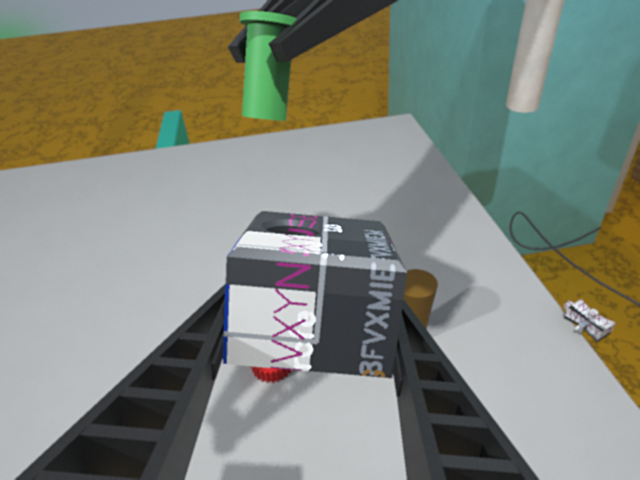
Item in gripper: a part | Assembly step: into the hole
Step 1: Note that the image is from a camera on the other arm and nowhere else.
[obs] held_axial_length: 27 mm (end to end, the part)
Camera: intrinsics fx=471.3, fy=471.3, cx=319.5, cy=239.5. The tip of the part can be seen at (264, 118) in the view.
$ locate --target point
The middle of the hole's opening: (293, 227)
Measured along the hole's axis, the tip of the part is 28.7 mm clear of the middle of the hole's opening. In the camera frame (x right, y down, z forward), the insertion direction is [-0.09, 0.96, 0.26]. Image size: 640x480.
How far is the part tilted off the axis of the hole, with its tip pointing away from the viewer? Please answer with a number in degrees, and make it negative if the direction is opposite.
0
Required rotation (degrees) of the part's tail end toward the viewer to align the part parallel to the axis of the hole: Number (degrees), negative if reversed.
0
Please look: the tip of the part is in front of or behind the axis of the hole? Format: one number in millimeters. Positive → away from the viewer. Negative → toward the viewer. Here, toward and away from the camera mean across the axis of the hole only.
12
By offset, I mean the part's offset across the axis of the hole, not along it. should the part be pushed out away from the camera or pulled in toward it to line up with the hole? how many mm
pulled in toward the camera, 12 mm
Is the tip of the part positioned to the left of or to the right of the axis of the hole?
Left
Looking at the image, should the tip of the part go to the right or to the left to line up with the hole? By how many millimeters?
Right, 10 mm
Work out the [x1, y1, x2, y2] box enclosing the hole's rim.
[266, 220, 319, 234]
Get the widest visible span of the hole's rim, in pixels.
54 px
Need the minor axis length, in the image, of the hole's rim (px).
13 px
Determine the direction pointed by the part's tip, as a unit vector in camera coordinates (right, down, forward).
[-0.11, 0.96, 0.26]
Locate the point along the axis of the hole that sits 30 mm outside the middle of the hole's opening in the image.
(301, 117)
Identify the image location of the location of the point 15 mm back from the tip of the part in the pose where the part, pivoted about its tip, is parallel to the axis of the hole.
(267, 63)
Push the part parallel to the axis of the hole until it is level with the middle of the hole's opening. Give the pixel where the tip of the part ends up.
(259, 215)
